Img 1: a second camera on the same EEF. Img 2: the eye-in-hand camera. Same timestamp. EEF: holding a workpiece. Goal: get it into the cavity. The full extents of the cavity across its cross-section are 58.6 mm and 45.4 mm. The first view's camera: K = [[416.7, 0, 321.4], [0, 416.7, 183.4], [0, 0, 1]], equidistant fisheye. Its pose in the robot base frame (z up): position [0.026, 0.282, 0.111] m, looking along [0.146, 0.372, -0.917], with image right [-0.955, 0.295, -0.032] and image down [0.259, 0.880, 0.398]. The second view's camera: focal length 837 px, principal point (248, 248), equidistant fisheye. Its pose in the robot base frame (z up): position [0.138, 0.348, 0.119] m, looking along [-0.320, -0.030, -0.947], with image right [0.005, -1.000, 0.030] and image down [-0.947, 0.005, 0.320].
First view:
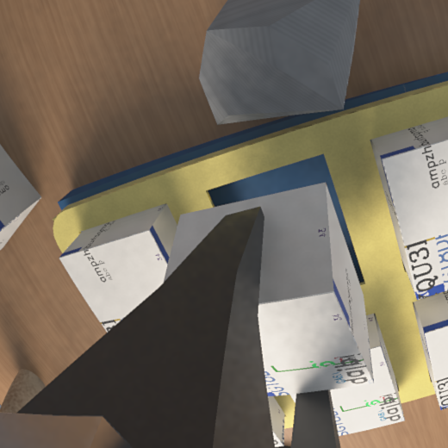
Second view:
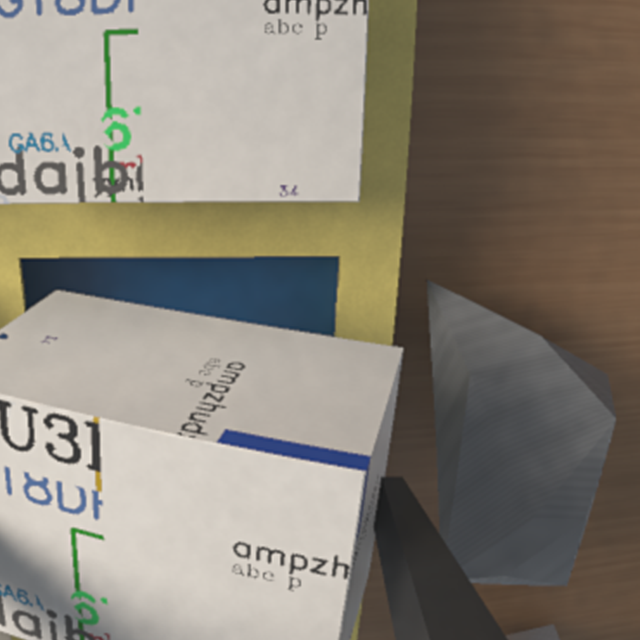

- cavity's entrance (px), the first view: (289, 240)
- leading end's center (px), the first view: (281, 260)
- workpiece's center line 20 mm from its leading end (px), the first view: (280, 312)
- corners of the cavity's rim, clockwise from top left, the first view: (205, 190), (323, 153), (365, 283), (262, 310)
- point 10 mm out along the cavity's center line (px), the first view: (288, 254)
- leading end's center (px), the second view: (215, 439)
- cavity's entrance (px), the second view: (181, 365)
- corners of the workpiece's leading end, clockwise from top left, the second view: (57, 289), (403, 347), (368, 575), (68, 505)
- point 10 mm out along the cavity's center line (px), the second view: (179, 394)
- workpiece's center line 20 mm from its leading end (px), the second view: (171, 504)
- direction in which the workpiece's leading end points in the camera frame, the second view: [0.28, -0.29, 0.91]
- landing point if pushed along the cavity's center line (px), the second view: (215, 366)
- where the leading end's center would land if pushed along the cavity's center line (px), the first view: (284, 226)
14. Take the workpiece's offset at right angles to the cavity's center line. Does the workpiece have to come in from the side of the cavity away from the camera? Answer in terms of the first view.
No
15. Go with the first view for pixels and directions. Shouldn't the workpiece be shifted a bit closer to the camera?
No
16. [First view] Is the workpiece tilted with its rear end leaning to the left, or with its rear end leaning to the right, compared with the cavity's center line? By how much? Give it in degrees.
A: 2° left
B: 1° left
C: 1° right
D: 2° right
D
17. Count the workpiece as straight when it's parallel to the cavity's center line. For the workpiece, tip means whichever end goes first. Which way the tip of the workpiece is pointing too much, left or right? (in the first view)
It points too much to the left.
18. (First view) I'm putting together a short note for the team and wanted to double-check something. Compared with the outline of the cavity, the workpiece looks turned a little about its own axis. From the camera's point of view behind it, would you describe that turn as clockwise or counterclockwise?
Clockwise
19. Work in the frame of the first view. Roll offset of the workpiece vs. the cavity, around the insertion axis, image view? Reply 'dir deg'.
cw 2
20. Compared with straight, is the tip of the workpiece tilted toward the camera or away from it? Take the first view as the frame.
The tip is tilted 19° toward the camera.
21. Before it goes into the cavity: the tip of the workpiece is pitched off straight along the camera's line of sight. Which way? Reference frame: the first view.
Toward the lens
